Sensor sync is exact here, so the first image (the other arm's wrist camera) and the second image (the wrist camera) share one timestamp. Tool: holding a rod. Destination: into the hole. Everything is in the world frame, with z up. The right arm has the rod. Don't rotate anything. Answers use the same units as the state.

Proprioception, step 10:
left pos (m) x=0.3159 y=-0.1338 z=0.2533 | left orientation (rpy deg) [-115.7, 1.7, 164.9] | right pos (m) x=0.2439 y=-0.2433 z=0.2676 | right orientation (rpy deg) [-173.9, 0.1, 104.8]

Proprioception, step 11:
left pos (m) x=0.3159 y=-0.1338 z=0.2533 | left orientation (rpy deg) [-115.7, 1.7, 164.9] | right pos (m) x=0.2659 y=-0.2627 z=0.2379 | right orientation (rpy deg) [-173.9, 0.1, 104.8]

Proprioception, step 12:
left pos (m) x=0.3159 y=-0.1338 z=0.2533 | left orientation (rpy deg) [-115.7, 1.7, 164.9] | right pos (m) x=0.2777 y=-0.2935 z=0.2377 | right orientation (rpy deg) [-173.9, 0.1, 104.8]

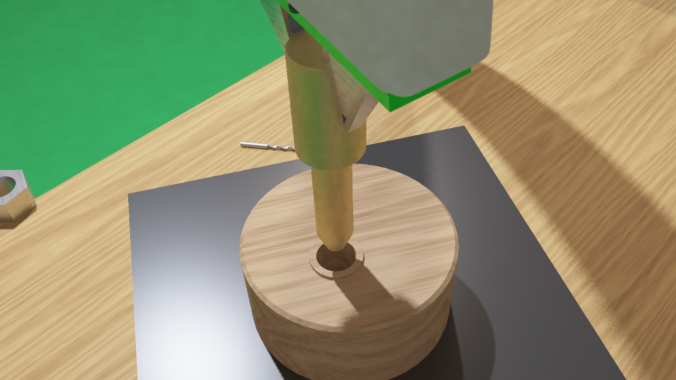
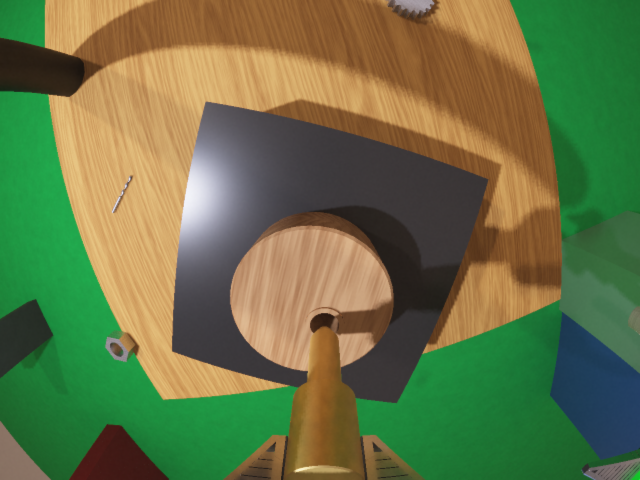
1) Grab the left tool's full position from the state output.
x=0.3159 y=-0.1338 z=0.2533
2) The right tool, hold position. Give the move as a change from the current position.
x=0.0000 y=0.0000 z=0.0000
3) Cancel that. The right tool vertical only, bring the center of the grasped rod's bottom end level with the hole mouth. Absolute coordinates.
x=0.2777 y=-0.2935 z=0.2301
